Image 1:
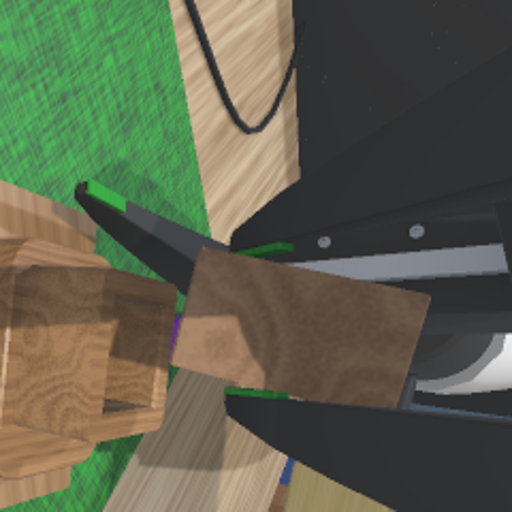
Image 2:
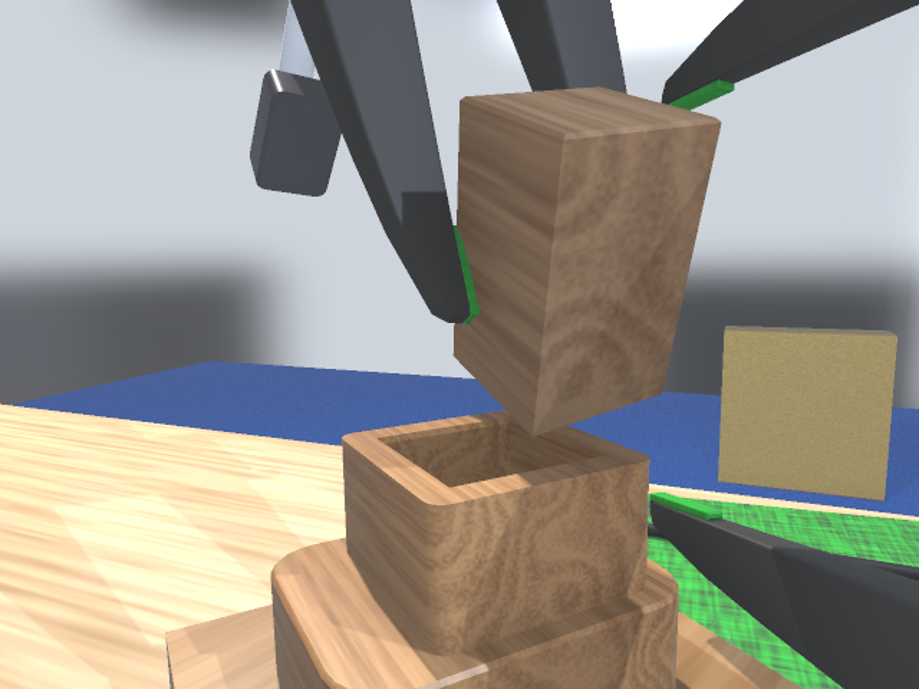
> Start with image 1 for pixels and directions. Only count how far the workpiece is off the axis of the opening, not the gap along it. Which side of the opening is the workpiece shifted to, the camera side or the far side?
The far side, 1 mm.

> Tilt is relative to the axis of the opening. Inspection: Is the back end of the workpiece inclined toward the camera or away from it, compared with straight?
The back end is inclined 21° away from the camera.

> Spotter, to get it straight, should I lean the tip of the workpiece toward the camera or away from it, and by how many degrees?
Away from the camera, 21°

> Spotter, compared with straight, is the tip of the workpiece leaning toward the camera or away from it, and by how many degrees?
Toward the camera, 21°

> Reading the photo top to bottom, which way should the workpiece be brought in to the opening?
Toward the bottom

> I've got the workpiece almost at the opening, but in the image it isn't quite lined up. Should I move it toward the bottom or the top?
bottom

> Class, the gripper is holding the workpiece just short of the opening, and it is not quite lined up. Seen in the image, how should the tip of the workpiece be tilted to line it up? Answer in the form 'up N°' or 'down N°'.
down 8°

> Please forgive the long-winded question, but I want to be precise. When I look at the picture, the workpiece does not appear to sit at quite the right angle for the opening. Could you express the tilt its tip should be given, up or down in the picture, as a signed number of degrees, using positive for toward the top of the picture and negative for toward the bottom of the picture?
-8°

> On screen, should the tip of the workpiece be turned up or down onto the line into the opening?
down
